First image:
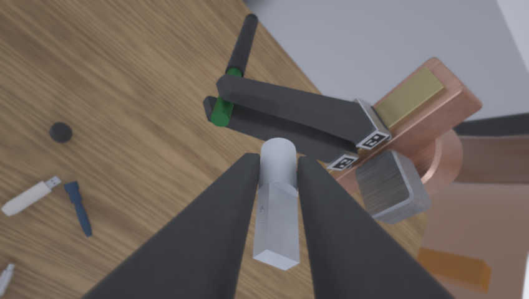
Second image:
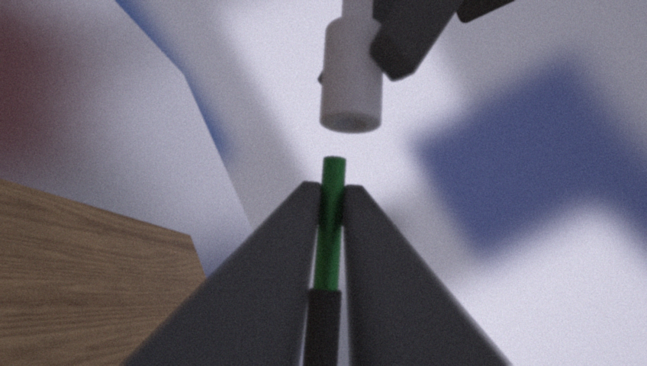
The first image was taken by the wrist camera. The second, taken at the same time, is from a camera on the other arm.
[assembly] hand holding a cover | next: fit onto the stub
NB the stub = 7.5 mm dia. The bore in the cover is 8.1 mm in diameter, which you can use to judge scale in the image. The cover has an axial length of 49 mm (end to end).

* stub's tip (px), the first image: (219, 119)
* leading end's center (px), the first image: (278, 150)
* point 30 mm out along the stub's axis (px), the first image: (202, 173)
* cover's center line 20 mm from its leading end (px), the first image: (277, 186)
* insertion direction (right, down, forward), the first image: [0.05, -0.65, 0.76]
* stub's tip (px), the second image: (334, 159)
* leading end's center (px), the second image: (350, 124)
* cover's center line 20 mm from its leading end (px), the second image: (353, 48)
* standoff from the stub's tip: 0.8 mm
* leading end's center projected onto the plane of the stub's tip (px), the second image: (349, 127)
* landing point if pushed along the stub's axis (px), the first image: (278, 149)
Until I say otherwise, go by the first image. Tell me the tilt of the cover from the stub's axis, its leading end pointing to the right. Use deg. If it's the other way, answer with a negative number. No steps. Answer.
-1
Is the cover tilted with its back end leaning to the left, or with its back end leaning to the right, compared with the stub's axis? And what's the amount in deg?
1° right
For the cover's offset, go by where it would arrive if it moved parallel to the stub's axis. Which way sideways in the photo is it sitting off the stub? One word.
right
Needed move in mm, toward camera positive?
10.3 mm
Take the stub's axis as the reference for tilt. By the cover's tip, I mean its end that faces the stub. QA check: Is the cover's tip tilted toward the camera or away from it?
The tip is tilted 2° toward the camera.
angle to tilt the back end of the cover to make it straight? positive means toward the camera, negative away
+2°
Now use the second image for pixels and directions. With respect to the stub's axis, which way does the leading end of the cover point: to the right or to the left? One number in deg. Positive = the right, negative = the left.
1
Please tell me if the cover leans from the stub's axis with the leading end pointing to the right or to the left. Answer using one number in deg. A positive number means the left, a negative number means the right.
-1
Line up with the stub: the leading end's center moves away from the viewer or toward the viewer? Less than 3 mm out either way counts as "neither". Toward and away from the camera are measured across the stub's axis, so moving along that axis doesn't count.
away
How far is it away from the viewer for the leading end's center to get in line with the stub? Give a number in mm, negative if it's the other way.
28.0
